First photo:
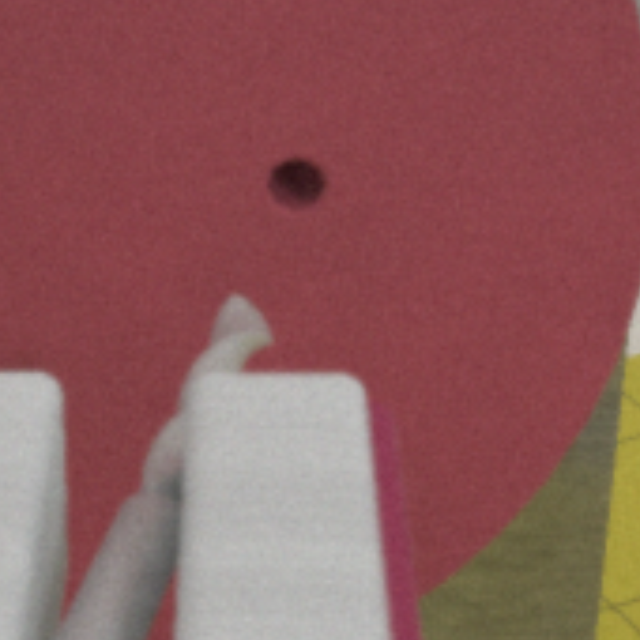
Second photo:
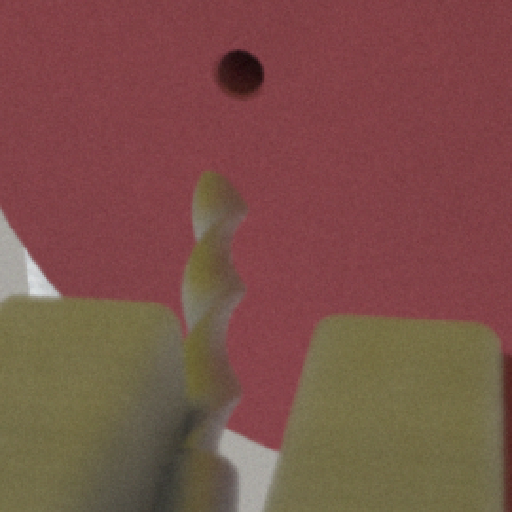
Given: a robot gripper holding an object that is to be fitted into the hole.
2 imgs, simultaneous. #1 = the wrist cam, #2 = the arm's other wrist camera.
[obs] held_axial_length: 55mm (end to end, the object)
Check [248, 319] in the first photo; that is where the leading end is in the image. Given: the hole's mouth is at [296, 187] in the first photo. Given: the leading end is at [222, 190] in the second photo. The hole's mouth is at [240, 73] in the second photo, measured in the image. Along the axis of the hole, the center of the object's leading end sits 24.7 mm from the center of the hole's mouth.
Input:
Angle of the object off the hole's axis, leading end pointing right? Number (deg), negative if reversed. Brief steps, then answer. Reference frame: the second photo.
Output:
Leading end at [222, 190]
30 mm back along its center line: [199, 472]
If it were straight, that would be at [90, 425]
The difference has a component of 97.4 px right
At about 19.15 px/mm, that's 97.4 / 19.15 = 5.1 mm
Its back end leans asin(5.1 / 30) = 10° that way, so its leading end points left
So: -10
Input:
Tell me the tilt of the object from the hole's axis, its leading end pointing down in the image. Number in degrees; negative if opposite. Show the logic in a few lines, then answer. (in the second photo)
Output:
Leading end at [222, 190]
30 mm back along its center line: [199, 472]
If it were straight, that would be at [90, 425]
The difference has a component of 51.5 px down in the image
At about 15.78 px/mm, that's 51.5 / 15.78 = 3.3 mm
Its back end leans asin(3.3 / 30) = 6° that way, so its leading end points up in the image
So: -6
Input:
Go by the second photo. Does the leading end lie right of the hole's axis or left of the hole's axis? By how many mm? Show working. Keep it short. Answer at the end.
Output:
Leading end at [222, 190], hole at [240, 73]
Gap along the axis ≈ 24.7 mm
Pushed straight in, it lands at [279, 88]
Its miss has a component of 38.5 px right
Scale that way ≈ 10.31 px/mm
Offset = 38.5 / 10.31 = 3.7 mm
So: Right, 3.7 mm
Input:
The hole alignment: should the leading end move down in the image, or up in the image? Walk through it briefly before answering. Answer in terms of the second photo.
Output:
Leading end at [222, 190], hole at [240, 73]
Gap along the axis ≈ 24.7 mm
Pushed straight in, it lands at [279, 88]
Its miss has a component of 14.2 px down in the image
Scale that way ≈ 10.13 px/mm
Offset = 14.2 / 10.13 = 1.4 mm
So: Up
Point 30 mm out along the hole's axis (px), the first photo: [305, 373]
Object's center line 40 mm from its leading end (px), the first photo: [113, 612]
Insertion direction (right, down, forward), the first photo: [0.01, -0.42, 0.91]
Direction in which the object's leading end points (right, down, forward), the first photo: [0.18, -0.32, 0.93]
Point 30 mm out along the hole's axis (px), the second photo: [151, 200]
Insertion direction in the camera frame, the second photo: [0.05, -0.48, 0.88]
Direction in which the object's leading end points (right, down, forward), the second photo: [-0.13, -0.57, 0.81]
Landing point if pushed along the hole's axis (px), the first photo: [248, 172]
